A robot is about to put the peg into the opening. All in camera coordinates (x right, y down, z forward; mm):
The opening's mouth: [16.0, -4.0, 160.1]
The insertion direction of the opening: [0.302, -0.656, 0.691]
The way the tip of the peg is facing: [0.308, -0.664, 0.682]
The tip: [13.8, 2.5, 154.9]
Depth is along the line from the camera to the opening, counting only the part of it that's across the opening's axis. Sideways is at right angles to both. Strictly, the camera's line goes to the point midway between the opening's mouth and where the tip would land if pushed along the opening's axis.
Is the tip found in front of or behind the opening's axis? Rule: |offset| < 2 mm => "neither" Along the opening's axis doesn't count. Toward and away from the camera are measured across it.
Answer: neither

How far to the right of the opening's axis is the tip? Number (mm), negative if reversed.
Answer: 0.6

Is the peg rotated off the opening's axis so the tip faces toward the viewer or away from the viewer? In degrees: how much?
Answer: toward, 1°
